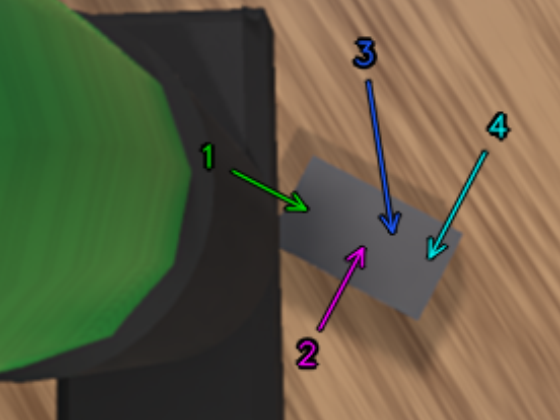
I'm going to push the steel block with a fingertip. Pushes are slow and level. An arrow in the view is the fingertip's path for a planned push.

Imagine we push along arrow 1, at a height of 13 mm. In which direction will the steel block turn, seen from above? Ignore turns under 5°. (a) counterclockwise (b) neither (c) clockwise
b

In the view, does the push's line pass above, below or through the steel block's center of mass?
Through it

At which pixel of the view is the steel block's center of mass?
[366, 240]

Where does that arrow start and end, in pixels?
From [232, 171] to [305, 208]
